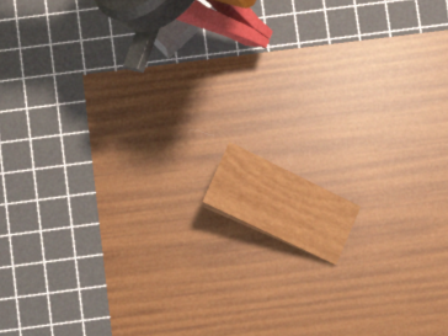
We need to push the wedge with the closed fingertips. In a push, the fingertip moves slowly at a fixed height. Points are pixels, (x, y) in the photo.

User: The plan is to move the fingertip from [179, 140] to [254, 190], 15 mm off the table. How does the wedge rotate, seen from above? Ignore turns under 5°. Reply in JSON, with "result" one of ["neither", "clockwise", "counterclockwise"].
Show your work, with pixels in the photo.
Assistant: In the photo, it goes mostly right.
The center of mass is at [264, 197].
The push's line passes through the center of mass.
Pushing right, through the center of mass, slides it with almost no turn.
Answer: {"result": "neither"}
